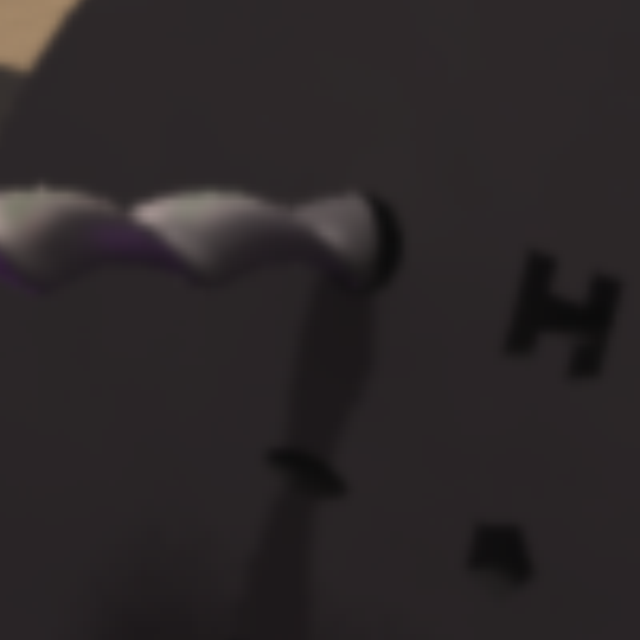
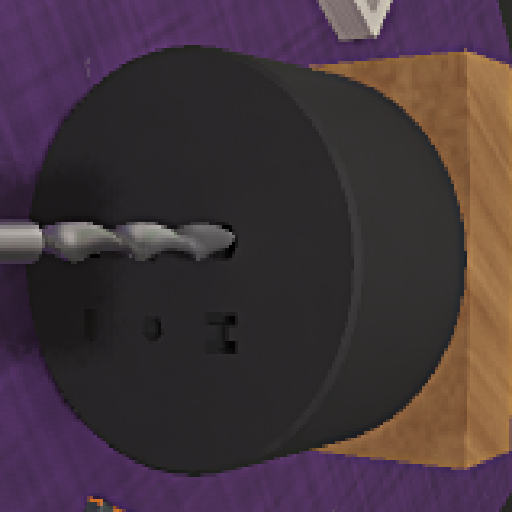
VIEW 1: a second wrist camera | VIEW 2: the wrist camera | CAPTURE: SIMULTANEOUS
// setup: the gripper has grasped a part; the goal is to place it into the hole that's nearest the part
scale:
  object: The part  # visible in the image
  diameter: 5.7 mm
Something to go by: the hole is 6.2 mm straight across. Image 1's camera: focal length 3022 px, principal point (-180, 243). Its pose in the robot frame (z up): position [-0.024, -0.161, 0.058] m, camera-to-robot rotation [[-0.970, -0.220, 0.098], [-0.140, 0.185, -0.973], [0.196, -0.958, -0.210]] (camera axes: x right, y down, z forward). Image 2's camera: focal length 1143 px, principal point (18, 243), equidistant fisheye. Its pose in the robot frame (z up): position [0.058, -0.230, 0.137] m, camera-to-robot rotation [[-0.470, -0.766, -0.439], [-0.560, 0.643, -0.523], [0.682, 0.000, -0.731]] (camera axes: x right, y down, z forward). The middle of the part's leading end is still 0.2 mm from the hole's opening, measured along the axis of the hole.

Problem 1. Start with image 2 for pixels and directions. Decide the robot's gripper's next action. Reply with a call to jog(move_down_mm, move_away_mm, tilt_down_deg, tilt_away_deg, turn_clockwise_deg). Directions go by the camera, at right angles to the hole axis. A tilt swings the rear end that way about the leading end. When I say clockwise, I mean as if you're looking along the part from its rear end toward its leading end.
jog(0.1, 0.1, 0, 0, 0)
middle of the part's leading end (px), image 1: (358, 242)
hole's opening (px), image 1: (361, 244)
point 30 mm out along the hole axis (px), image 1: (22, 244)
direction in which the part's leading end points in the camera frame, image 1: [0.73, 0.00, 0.68]
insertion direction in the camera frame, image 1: [0.73, 0.00, 0.68]
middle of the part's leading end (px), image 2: (221, 241)
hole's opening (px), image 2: (221, 242)
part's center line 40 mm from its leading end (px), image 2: (44, 242)
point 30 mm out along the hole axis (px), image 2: (94, 242)
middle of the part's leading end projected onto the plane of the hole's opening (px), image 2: (221, 241)
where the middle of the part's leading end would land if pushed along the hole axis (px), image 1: (360, 242)
